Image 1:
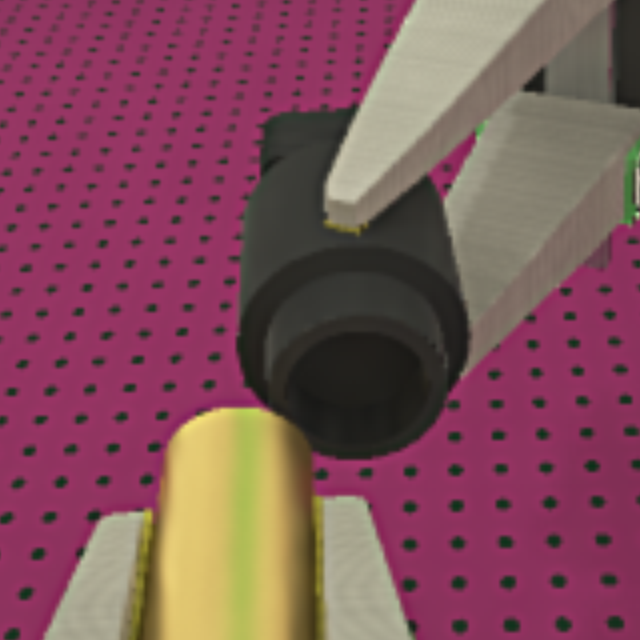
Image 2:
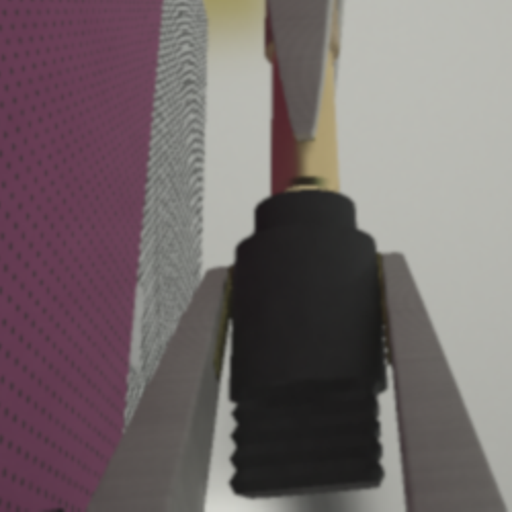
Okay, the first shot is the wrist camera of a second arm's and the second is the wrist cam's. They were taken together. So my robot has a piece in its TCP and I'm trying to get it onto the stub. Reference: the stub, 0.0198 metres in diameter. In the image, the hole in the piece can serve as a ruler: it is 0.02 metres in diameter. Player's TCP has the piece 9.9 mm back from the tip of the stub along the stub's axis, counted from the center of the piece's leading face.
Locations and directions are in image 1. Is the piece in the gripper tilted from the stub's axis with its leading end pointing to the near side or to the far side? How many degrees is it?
0°
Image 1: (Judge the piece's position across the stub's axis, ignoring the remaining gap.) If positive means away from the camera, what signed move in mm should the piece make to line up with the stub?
+2.2 mm
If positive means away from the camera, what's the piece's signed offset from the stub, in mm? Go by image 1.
-2.2 mm
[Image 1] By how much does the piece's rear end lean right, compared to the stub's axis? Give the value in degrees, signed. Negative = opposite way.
0
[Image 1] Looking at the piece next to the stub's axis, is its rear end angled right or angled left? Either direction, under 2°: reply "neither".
neither
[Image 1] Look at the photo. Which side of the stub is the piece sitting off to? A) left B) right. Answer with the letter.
B
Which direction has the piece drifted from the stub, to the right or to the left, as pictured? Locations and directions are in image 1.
It has drifted to the right.
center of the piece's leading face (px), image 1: (358,390)
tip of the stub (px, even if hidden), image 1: (239,456)
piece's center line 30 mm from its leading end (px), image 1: (347,268)
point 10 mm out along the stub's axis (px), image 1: (241,406)
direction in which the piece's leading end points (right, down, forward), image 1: [0.05, 0.41, -0.91]
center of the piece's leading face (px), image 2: (305,209)
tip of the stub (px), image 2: (305,197)
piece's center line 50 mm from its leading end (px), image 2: (310,440)
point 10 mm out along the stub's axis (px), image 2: (306,232)
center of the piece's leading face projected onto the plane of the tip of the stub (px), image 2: (304,172)
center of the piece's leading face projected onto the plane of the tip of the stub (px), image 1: (362,439)
